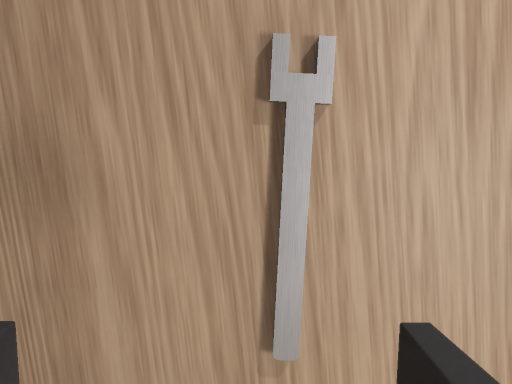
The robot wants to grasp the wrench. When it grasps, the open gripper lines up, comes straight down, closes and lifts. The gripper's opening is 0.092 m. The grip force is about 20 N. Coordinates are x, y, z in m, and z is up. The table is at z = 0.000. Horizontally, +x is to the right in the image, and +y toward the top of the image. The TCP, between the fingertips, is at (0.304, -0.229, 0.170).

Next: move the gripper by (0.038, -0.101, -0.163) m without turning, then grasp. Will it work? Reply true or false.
false

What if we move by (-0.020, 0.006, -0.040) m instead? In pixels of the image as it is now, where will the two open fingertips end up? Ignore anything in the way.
(25, 279) and (296, 280)

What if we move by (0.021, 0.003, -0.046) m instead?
(153, 280) and (410, 281)

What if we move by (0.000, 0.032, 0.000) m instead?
(7, 226) and (403, 229)

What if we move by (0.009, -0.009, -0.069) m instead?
(137, 288) and (357, 289)

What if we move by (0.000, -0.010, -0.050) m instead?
(99, 309) and (347, 310)
